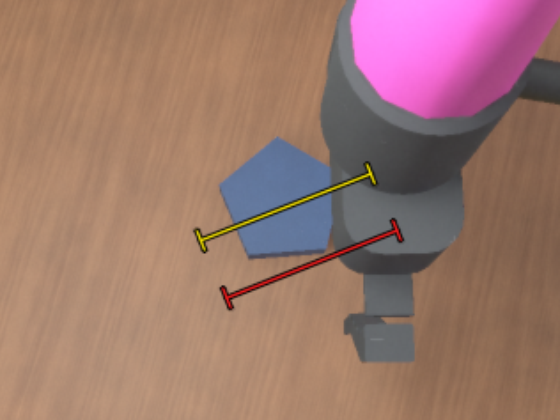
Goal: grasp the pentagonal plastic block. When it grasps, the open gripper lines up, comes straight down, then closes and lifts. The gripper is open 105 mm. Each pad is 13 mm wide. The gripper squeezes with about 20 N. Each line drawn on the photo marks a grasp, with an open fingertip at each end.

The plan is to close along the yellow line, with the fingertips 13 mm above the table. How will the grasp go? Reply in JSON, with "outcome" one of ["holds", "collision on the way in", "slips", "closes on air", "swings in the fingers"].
{"outcome": "holds"}
